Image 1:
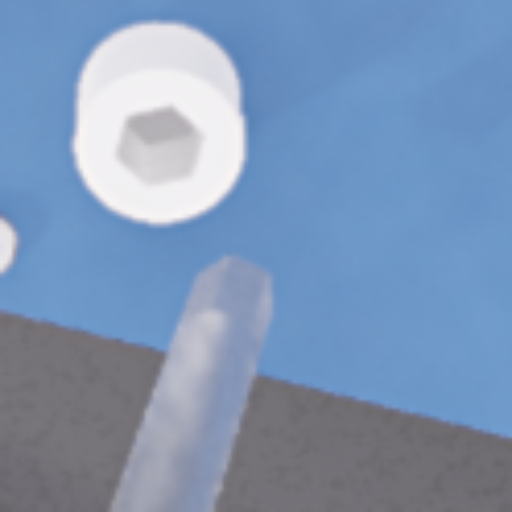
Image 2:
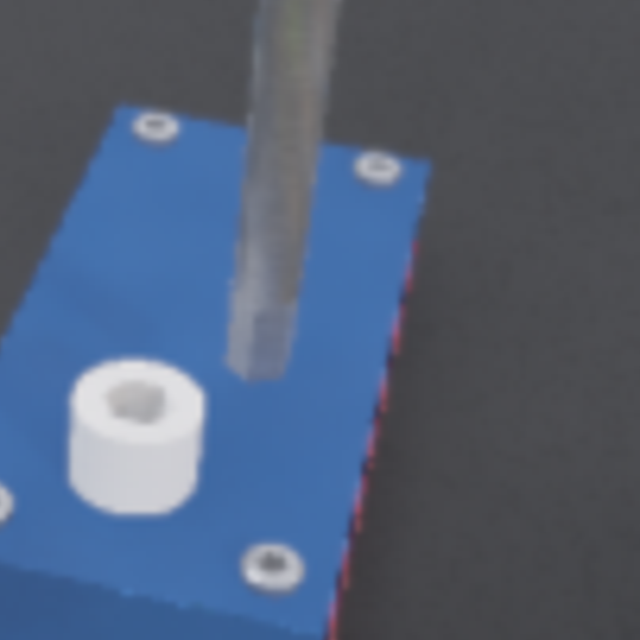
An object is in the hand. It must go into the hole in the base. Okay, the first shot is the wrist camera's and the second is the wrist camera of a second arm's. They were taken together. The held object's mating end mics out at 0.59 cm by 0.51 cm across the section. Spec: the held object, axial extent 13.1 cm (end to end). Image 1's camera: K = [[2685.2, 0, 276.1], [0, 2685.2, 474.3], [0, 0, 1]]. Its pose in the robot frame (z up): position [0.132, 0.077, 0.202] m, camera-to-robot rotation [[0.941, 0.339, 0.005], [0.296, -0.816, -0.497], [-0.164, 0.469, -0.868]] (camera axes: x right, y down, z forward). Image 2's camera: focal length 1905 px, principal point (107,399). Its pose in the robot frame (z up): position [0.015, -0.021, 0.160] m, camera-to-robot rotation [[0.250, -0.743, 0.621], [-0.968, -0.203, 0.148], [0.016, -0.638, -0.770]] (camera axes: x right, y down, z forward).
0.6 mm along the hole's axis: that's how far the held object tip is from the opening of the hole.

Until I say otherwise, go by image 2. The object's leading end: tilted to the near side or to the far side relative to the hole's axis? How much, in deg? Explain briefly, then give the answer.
If it were straight, the object would be seen about 53° from end-on
It's seen about 43° from end-on
Its rear end leans 53 - 43 = 10° to the near side, so its leading end points to the far side
Answer: Far side, 10°

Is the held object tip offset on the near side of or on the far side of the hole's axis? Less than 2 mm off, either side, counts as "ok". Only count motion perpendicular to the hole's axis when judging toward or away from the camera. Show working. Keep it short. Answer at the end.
Image 2: leading end at (257,362), hole at (139,401)
Image 1: leading end at (236,290), hole at (159,146)
Let g be the gap along the axis, d the offset away from image 2's camera, and s the offset to the right in image 2
s ≈ 9.9 mm
In image 2 it looks 4.5 mm out along the axis: 0.78 g + 0.62 d - 0.02 s = 4.5
In image 1 it looks 5.4 mm across the axis (right is positive): 0.99 d - 0.15 s = 5.4
Solving: g = 0.5 mm, d = 7.0 mm
Answer: Far side

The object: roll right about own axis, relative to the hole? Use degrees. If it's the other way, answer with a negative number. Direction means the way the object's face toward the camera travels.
+23

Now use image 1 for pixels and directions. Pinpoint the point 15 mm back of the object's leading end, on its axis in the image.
(204,384)

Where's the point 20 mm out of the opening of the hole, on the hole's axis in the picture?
(160,282)

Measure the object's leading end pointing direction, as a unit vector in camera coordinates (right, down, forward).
[0.13, -0.48, 0.87]

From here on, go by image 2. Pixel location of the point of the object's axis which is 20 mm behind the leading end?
(277,195)

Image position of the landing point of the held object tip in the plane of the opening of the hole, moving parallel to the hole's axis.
(257,368)

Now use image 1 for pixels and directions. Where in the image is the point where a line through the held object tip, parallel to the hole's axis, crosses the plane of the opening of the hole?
(235,286)

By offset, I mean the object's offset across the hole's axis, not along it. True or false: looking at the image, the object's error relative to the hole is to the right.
True
